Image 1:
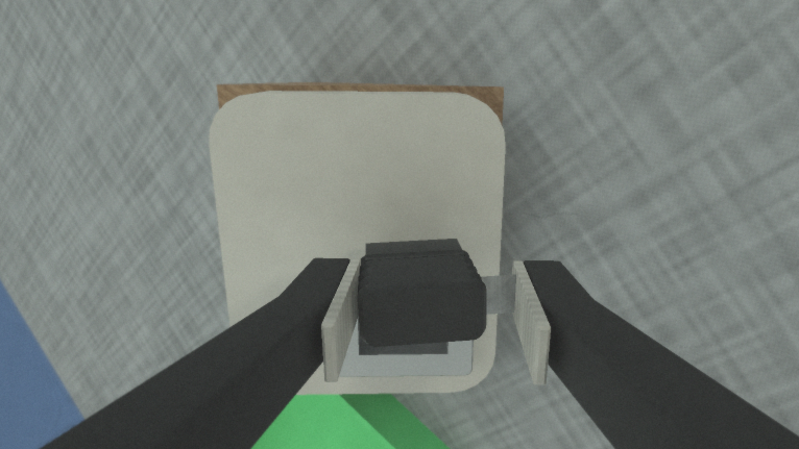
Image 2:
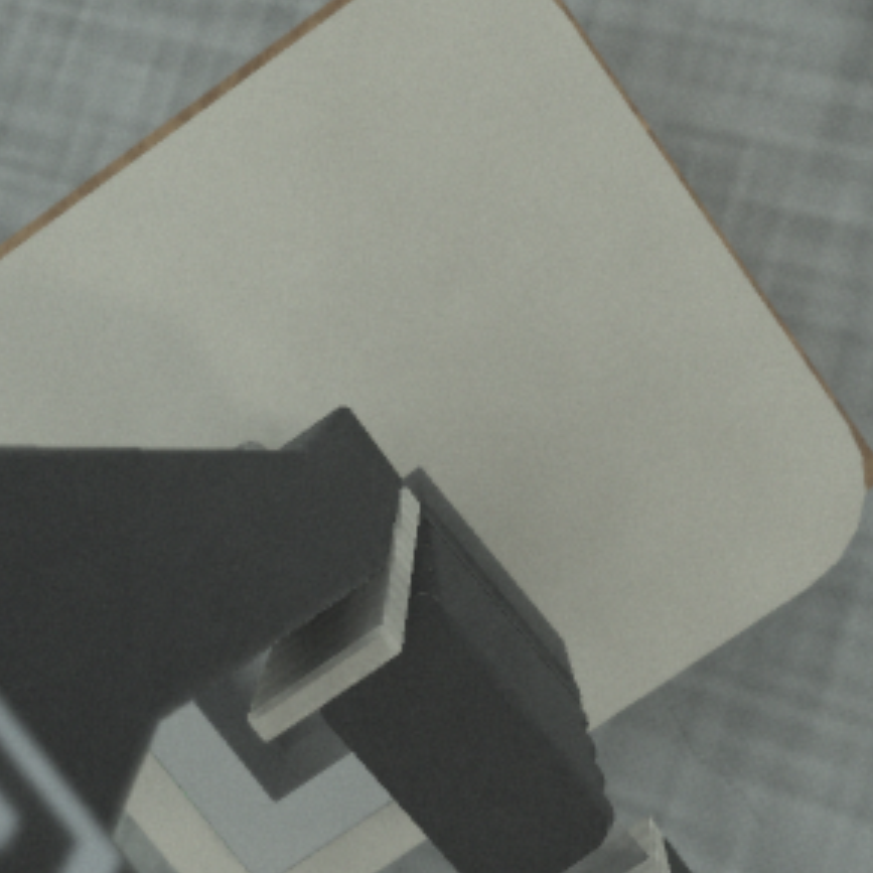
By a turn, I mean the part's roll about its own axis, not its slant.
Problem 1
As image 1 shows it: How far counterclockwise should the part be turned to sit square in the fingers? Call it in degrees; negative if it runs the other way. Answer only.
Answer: -2

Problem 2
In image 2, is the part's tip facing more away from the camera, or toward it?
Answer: Away

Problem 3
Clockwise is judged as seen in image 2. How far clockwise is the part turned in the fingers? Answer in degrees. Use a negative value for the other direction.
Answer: -2
